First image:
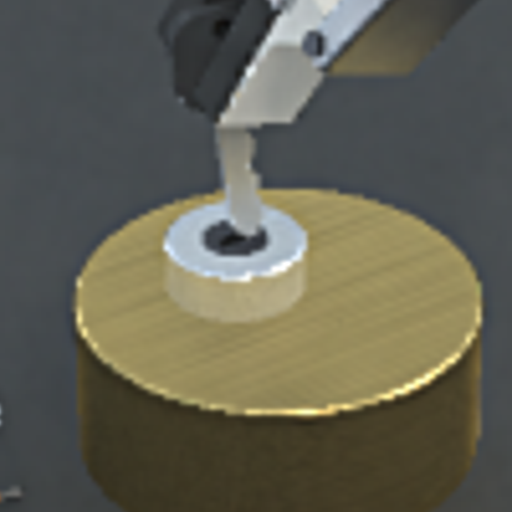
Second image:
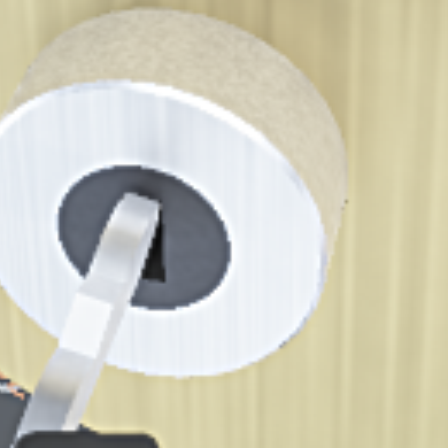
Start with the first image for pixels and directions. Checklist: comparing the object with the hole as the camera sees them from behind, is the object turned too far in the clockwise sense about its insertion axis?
Yes

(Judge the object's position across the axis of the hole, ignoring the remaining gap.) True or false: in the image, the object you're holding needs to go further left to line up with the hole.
True

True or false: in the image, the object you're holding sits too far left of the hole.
False

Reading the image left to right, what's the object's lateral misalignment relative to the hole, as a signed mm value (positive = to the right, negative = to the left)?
+3 mm

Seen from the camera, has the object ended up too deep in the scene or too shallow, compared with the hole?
Too deep

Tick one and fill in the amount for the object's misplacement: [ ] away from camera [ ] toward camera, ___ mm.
Away from camera, 2 mm

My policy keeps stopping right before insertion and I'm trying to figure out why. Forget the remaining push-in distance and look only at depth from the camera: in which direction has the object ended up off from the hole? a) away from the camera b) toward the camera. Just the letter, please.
a

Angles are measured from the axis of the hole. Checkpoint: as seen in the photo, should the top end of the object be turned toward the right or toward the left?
right

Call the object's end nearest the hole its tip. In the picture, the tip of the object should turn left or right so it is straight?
left

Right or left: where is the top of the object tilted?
left
